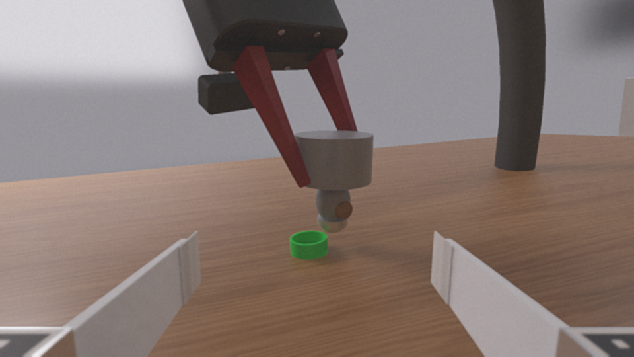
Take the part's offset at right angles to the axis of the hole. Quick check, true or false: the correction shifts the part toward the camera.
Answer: True
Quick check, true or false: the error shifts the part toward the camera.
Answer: False
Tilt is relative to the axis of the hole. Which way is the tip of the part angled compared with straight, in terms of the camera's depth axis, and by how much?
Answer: Away from the camera, 3°
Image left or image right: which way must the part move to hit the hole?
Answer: Image left
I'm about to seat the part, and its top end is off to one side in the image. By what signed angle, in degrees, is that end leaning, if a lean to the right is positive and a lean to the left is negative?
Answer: 3°
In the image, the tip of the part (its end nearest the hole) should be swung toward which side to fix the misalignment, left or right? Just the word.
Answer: right
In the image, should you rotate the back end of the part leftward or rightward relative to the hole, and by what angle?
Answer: Leftward, 3°
